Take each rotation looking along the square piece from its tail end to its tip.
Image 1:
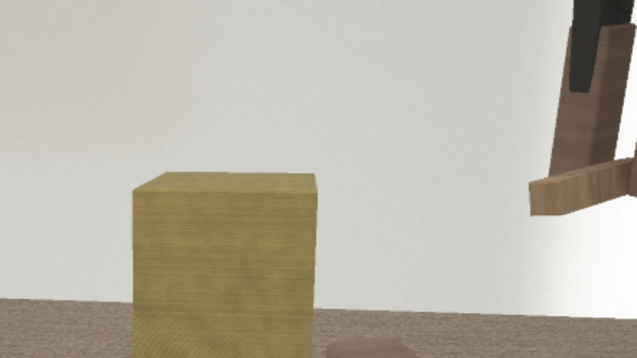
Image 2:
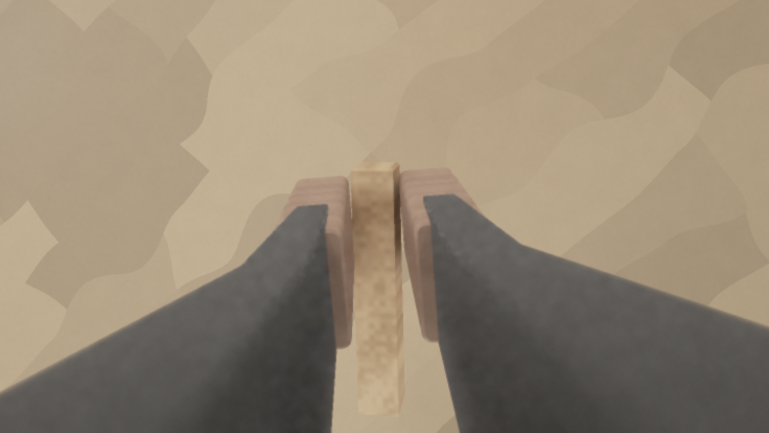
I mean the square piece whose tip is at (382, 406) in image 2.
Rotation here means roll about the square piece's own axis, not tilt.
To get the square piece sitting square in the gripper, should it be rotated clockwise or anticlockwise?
Anticlockwise

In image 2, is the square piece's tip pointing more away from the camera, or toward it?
Away

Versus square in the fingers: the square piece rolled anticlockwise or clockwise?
Clockwise
